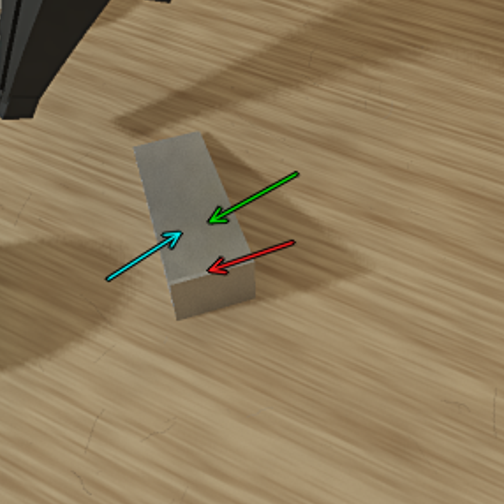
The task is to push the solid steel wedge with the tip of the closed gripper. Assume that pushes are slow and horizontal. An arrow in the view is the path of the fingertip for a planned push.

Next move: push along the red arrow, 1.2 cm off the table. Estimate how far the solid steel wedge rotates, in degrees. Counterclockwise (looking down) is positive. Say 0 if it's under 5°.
-24

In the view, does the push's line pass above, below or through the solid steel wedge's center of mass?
Below it

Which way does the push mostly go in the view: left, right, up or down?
left

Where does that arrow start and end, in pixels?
From (292, 242) to (210, 270)
